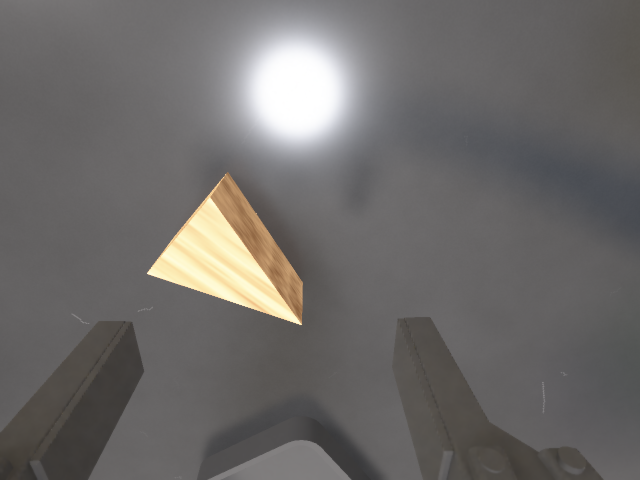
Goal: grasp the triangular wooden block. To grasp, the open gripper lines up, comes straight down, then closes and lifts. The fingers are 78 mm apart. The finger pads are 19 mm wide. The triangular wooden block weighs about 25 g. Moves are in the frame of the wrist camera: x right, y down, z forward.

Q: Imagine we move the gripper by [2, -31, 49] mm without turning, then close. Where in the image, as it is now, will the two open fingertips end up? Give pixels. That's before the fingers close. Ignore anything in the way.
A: [196, 243] and [377, 241]

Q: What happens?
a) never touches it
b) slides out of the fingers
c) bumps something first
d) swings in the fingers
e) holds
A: c

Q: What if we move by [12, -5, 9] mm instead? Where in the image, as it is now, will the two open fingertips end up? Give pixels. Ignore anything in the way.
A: [187, 323] and [424, 320]

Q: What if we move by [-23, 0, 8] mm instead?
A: [79, 339] and [319, 336]

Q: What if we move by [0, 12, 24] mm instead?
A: [169, 361] and [381, 358]

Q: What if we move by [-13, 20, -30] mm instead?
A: [17, 471] and [363, 462]

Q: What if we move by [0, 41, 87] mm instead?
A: [216, 378] and [362, 376]

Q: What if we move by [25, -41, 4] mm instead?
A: [225, 213] and [470, 212]
